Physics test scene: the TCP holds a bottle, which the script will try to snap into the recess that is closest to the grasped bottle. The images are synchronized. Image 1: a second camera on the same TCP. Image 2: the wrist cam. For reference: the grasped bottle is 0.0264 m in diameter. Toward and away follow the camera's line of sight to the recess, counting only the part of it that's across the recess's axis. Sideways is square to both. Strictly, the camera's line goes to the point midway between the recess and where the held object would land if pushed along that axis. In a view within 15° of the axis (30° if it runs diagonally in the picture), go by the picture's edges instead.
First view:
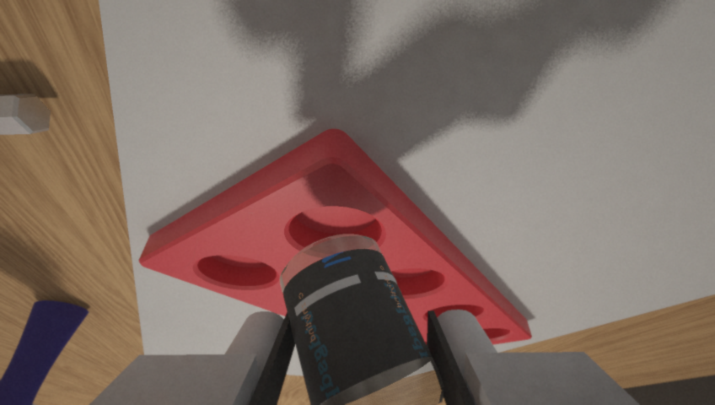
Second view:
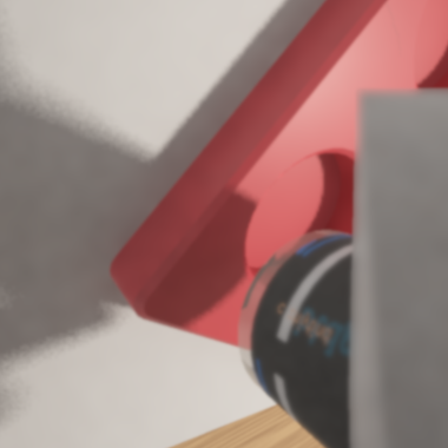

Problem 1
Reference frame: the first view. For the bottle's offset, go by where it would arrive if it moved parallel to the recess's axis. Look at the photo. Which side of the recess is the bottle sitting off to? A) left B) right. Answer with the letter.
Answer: A
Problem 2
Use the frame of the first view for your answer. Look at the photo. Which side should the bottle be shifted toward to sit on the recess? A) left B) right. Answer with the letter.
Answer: B
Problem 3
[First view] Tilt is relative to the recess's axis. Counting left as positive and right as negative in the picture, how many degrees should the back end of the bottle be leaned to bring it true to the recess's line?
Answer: 21°
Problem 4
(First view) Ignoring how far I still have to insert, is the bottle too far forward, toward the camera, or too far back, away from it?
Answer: It's too far forward.
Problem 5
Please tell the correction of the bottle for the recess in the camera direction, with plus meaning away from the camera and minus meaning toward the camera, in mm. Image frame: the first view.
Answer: +13.8 mm
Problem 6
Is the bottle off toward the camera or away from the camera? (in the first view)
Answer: toward the camera
